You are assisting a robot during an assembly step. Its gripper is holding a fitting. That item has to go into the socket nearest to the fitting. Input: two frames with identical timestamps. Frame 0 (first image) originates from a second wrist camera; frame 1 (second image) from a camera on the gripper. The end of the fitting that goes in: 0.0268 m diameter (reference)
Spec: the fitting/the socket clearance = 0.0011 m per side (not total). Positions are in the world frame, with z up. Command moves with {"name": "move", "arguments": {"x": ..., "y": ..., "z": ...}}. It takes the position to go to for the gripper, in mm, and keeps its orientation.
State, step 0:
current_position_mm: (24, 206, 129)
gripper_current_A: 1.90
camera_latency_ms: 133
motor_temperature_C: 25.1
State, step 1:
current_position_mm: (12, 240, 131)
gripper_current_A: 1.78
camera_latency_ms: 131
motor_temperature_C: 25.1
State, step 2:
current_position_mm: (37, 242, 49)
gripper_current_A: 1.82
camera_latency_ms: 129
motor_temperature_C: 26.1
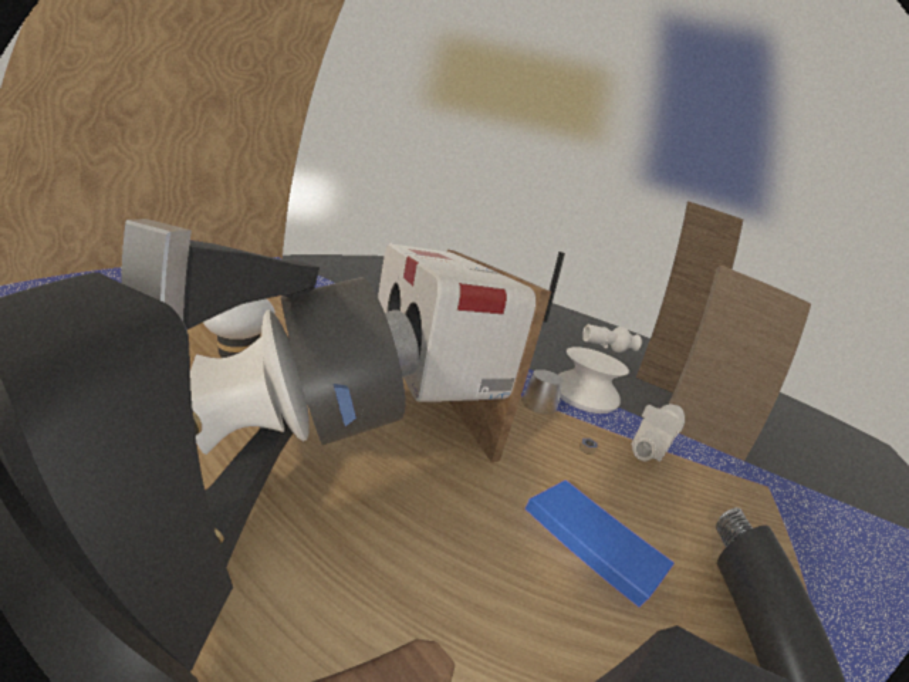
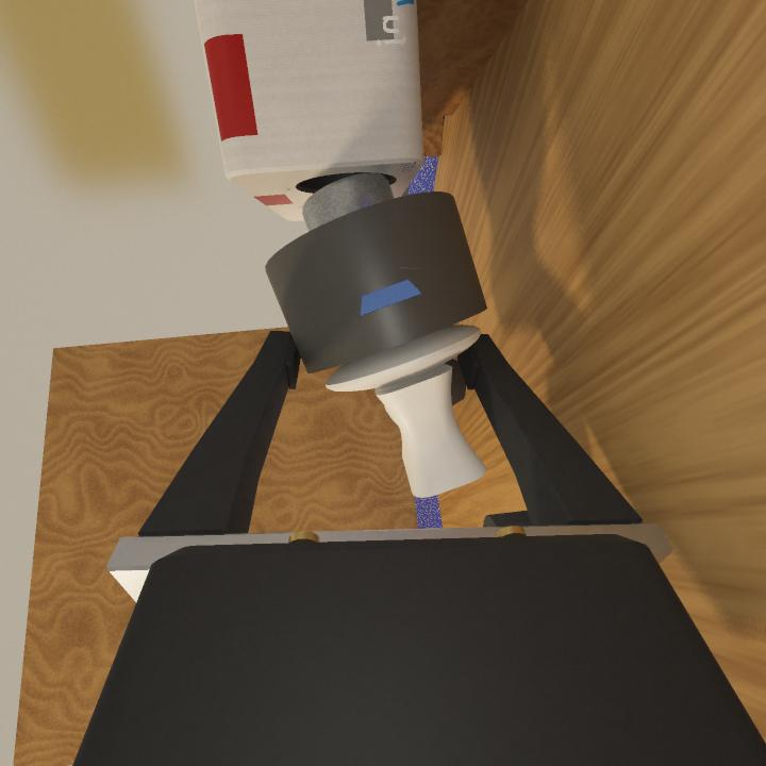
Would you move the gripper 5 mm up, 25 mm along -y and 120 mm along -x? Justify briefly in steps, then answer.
Now at (37, 242, 49)
Move by (-120, -25, 5)
x: 37 - 120 = -83
y: 242 - 25 = 217
z: 49 + 5 = 54
So: {"name": "move", "arguments": {"x": -83, "y": 217, "z": 54}}
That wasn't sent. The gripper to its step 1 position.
{"name": "move", "arguments": {"x": 12, "y": 240, "z": 131}}
